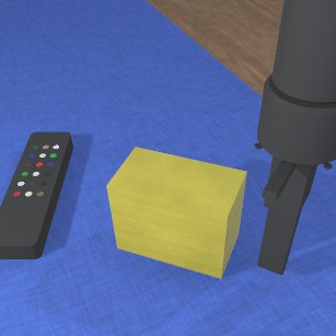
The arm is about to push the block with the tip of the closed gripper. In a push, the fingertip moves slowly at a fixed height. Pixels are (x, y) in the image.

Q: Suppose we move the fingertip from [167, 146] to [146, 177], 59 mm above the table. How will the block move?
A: It slides, and turns counterclockwise by about 15° (seen from above).
